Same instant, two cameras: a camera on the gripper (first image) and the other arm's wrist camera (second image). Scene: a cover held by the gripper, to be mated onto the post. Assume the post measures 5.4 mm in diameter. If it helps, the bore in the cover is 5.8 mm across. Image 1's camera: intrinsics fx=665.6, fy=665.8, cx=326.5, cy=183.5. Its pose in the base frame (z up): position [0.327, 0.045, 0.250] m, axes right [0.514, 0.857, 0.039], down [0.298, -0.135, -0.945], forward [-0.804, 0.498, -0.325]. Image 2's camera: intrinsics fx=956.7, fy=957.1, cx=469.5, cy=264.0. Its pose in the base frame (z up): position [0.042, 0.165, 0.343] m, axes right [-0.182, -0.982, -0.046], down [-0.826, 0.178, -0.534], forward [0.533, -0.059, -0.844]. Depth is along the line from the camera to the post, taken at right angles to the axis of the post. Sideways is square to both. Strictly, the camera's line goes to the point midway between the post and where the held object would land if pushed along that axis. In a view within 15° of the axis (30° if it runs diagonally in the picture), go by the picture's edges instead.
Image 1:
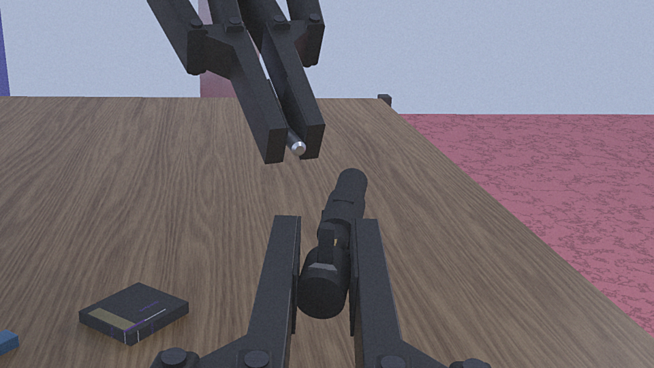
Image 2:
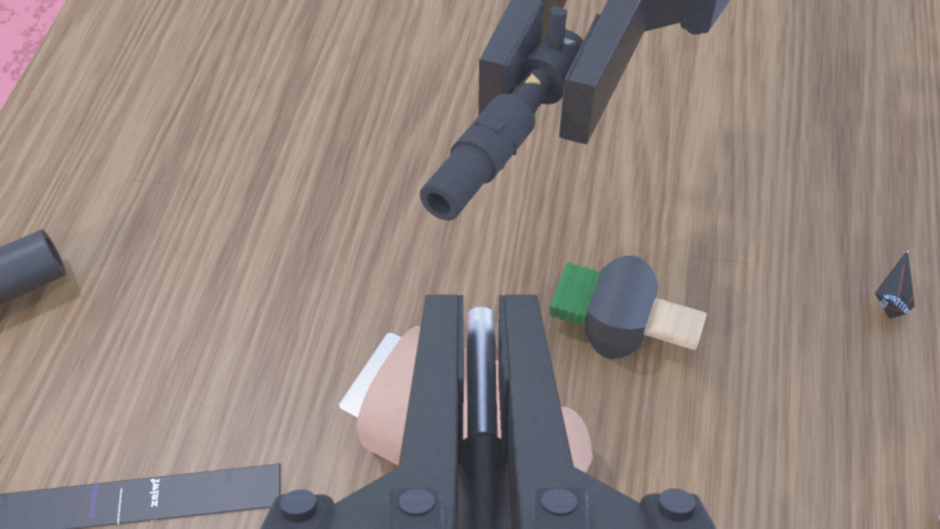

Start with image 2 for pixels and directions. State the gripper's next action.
Tilt the cover's tail end 30° left, pivoting on its leading end. Shift the cover 8.6 mm right. Then push it straight on.
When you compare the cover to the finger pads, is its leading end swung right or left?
Left
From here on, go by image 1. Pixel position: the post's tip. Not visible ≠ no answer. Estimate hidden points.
[299, 150]
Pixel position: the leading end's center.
[352, 181]
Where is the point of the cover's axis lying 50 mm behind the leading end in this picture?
[326, 272]
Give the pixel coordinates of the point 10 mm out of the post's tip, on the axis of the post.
[309, 161]
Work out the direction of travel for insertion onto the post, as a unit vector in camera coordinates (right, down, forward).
[-0.35, -0.43, 0.83]
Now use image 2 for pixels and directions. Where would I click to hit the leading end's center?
[438, 203]
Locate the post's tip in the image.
[480, 311]
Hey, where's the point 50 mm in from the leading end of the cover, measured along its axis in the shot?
[546, 75]
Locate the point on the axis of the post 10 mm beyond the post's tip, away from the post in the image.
[480, 270]
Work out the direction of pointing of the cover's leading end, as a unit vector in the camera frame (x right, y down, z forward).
[-0.50, 0.65, -0.58]
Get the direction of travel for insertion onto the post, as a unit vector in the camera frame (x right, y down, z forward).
[0.00, 0.77, -0.63]
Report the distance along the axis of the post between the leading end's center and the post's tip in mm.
27.8 mm
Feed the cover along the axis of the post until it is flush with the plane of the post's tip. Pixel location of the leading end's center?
[435, 311]
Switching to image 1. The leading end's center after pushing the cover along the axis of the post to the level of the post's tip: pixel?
[322, 147]
